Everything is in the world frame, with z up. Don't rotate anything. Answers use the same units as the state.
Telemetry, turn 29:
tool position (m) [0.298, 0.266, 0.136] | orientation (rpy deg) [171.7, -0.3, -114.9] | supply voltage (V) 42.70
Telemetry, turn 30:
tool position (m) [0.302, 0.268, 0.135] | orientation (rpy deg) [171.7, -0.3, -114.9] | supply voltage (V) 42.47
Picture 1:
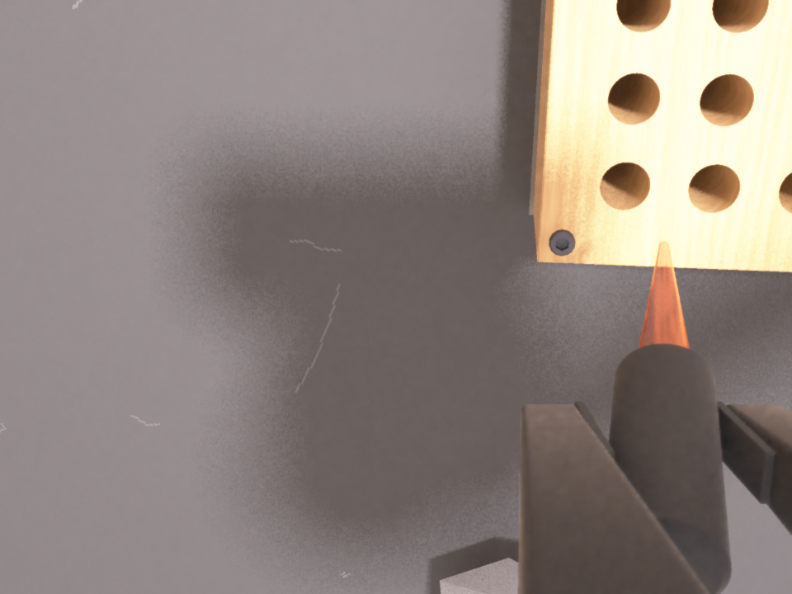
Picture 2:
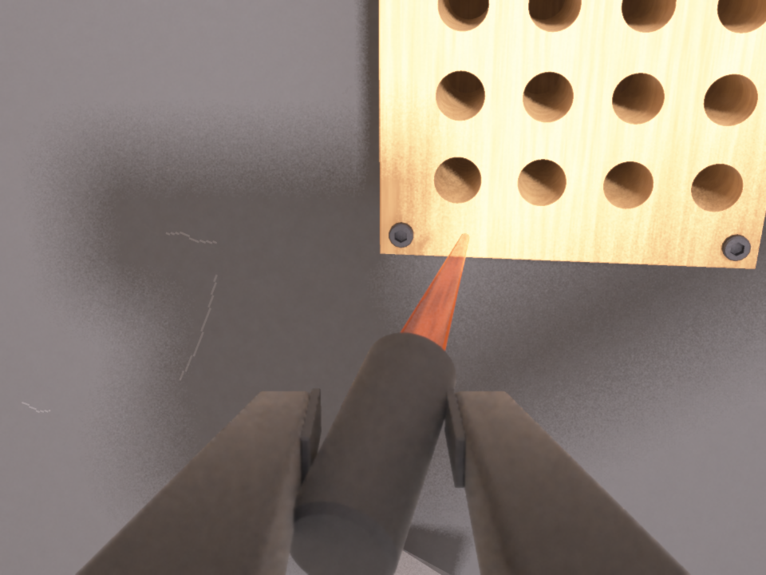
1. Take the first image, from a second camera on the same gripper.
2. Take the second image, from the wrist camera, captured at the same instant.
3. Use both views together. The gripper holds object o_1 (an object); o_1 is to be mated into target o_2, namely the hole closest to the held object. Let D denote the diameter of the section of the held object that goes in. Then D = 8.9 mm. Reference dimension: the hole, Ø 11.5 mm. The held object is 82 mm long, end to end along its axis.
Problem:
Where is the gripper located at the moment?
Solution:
[0.302, 0.268, 0.135]
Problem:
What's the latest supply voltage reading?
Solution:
42.47 V
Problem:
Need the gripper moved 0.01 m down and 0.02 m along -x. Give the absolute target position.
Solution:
[0.282, 0.268, 0.125]
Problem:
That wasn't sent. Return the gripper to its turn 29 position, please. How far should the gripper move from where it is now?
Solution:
[-0.004, -0.002, 0.001]
